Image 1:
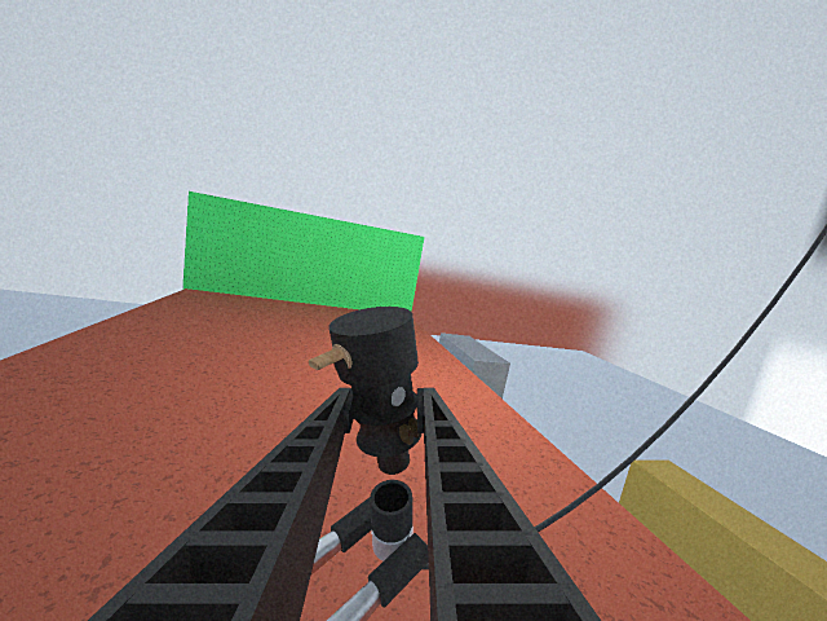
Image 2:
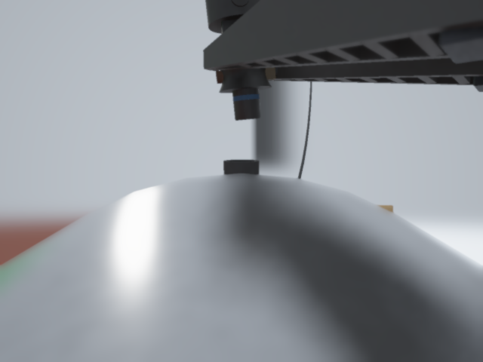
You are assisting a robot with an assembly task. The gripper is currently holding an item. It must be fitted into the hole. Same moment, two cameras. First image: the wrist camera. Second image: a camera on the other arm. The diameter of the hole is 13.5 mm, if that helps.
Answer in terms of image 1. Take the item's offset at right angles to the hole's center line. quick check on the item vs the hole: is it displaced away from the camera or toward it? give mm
toward the camera, 3 mm
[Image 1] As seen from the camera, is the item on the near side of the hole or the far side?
near
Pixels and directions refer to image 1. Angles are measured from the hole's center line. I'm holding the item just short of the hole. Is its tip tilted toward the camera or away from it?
Toward the camera.
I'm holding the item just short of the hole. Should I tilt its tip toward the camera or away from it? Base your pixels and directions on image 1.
Away from the camera.
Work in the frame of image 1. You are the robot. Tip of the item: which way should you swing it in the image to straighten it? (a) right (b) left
b
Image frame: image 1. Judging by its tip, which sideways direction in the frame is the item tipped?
Right
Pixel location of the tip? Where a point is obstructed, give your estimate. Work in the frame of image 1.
(394, 462)
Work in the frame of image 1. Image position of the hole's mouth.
(391, 496)
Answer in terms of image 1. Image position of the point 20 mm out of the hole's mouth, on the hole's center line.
(390, 455)
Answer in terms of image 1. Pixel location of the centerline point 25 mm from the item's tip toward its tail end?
(384, 404)
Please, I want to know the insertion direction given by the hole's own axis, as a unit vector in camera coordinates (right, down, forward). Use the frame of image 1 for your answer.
[0.00, 0.95, 0.32]
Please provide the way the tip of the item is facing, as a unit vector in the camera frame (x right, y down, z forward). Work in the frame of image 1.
[0.11, 0.95, 0.30]
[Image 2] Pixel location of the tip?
(248, 119)
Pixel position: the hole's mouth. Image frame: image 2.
(241, 160)
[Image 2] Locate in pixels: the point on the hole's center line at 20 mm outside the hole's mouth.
(241, 117)
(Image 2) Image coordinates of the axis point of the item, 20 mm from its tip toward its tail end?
(243, 73)
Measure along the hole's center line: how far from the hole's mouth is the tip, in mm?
19 mm
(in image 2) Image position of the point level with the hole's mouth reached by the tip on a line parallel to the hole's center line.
(248, 160)
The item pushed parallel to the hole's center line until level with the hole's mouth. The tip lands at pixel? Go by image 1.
(395, 502)
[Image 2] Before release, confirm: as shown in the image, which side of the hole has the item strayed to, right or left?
Right
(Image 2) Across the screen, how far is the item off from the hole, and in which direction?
3 mm to the right
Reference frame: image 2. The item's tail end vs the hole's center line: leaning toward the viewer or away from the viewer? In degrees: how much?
4° toward
